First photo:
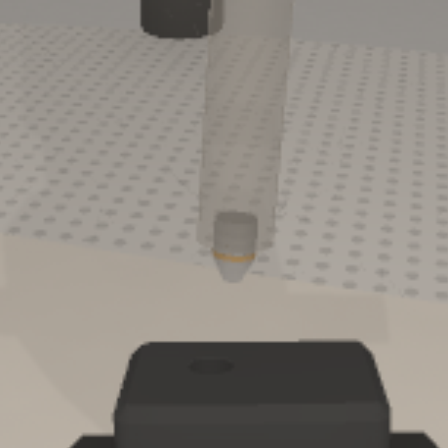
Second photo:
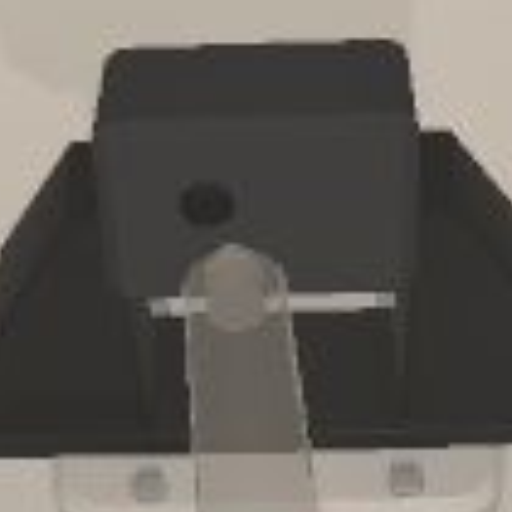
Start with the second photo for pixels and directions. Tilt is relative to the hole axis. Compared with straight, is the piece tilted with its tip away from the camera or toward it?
It's tilted with its tip toward the camera.

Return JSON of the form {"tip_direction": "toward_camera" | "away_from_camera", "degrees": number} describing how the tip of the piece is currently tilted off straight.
{"tip_direction": "toward_camera", "degrees": 2}

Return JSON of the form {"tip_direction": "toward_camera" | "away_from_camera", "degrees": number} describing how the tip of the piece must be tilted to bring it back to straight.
{"tip_direction": "away_from_camera", "degrees": 2}

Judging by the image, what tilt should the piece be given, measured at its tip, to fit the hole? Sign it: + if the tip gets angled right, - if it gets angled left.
5°

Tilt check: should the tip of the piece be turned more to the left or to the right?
right

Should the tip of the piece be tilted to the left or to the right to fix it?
The tip should be tilted to the right.

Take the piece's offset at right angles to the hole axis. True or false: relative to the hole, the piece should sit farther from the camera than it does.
True

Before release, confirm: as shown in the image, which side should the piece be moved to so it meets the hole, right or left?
Left

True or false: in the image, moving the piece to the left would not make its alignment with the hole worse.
True
